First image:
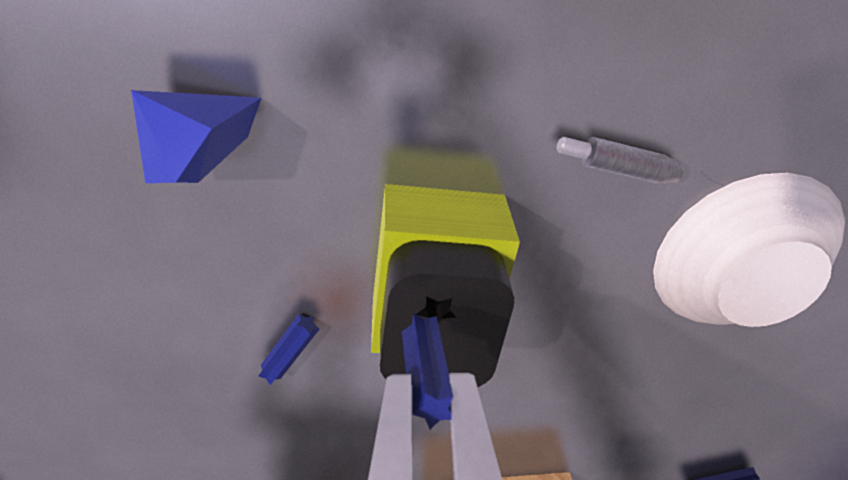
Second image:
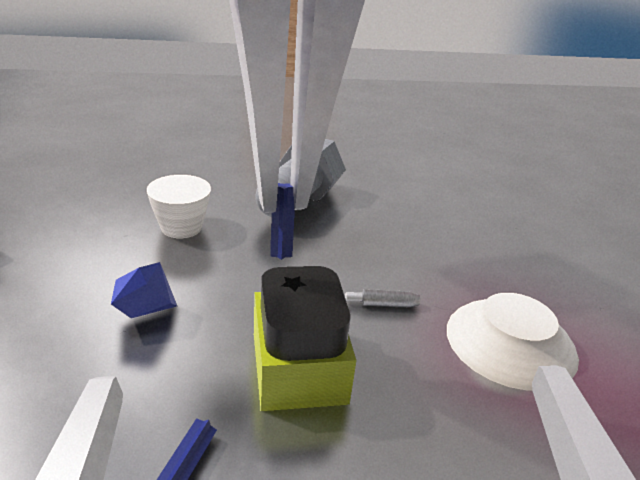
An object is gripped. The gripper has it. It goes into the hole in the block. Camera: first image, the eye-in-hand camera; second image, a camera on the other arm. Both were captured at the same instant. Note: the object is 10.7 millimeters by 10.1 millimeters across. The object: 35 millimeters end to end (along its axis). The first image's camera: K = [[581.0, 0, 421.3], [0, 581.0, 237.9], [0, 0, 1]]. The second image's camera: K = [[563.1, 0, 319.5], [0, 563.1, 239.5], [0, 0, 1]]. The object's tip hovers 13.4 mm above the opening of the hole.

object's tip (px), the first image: [421, 328]
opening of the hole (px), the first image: [436, 310]
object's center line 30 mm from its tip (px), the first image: [432, 397]
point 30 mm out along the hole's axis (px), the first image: [444, 387]
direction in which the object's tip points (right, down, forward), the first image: [-0.09, -0.39, 0.92]
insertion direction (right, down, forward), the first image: [-0.05, -0.57, 0.82]
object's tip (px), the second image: [281, 255]
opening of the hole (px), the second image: [293, 283]
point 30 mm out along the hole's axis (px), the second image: [296, 231]
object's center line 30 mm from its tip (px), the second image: [283, 195]
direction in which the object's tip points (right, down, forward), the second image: [-0.06, 0.93, 0.35]
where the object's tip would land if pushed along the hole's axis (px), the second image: [280, 277]
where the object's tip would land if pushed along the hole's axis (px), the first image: [419, 297]
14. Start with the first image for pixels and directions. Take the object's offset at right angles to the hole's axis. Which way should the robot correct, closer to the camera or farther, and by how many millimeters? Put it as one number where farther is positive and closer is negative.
+6 mm
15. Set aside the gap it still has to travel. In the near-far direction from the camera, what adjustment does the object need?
Move it farther from the camera.
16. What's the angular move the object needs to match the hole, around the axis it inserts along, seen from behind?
5 degrees counterclockwise
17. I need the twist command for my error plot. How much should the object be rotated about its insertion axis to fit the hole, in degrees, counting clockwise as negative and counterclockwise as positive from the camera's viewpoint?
5°
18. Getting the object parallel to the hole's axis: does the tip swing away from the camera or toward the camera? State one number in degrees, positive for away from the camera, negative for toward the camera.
-11
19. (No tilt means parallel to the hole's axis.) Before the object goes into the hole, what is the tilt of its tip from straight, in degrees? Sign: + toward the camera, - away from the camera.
-11°
